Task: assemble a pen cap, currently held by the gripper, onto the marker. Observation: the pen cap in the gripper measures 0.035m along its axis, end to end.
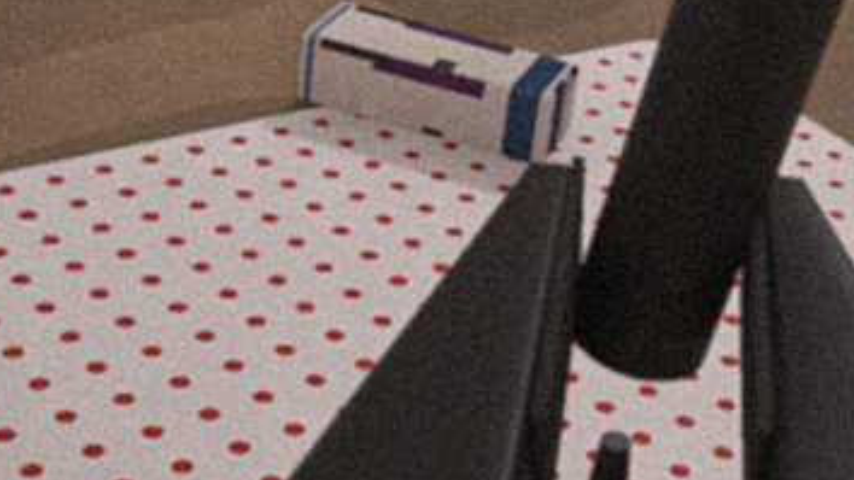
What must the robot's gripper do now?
Swing the pen cap's upper end 8 degrees left, pivoting on its leading end. Shift the pen cap 2 mm toward the camera. Then guide it straight on.
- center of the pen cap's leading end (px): (634, 338)
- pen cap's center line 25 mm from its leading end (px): (741, 45)
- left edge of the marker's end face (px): (600, 437)
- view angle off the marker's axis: 54 degrees
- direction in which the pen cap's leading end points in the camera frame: [-0.30, 0.86, 0.41]
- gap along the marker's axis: 8 mm
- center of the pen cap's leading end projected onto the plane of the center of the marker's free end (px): (617, 426)
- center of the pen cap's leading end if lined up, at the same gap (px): (632, 351)
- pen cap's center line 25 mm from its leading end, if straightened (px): (690, 33)
